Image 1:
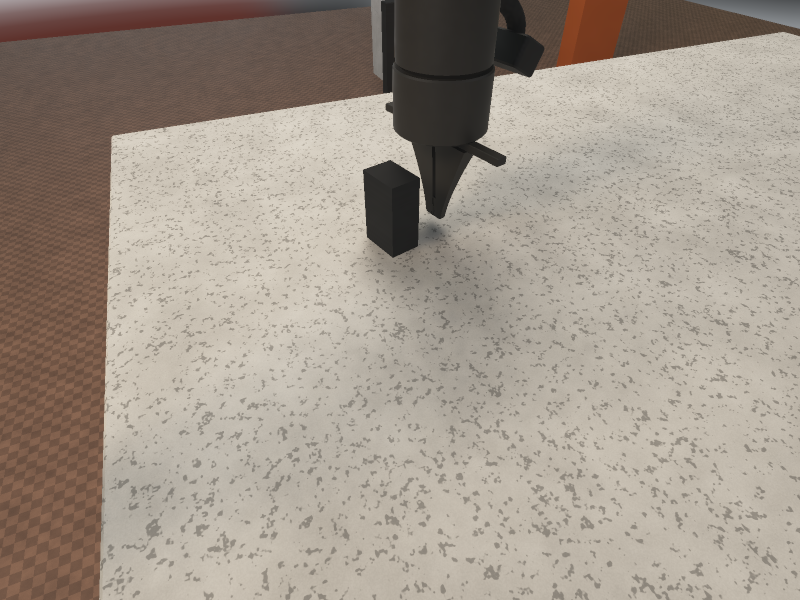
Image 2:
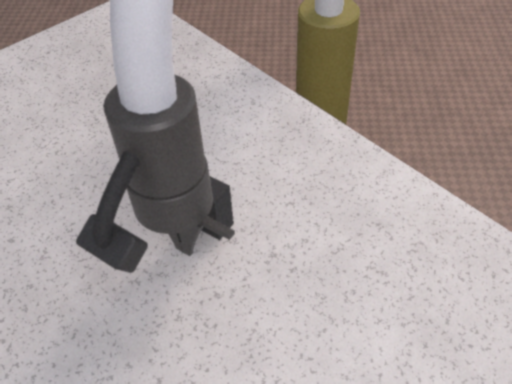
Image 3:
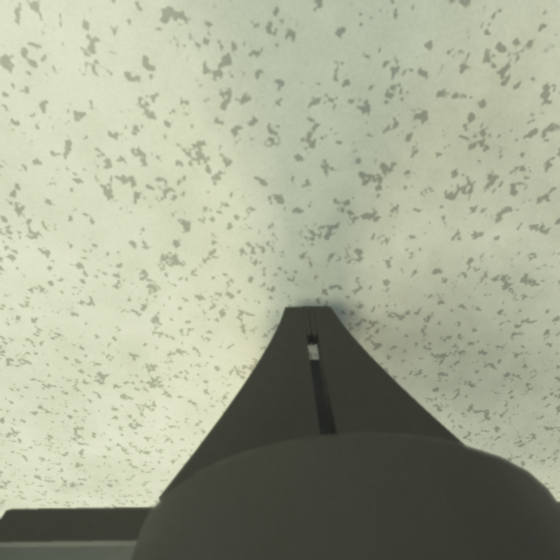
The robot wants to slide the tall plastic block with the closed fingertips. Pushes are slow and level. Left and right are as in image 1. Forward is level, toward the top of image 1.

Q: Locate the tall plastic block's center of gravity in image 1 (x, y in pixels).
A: (391, 209)

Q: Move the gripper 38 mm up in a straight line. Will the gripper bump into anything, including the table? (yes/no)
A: no
